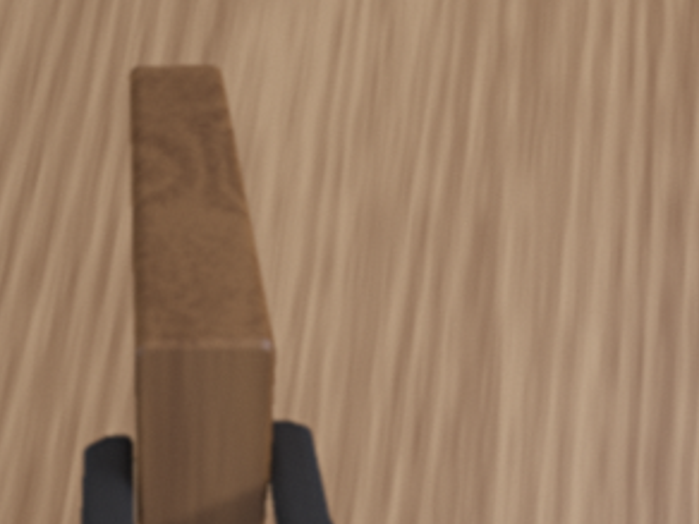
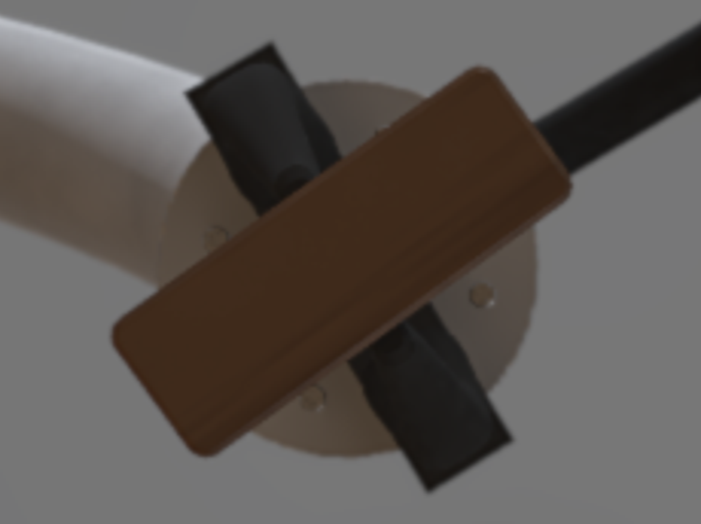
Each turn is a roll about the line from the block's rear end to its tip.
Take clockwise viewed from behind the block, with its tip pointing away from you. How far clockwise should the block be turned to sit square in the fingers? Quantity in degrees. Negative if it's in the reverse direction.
-5
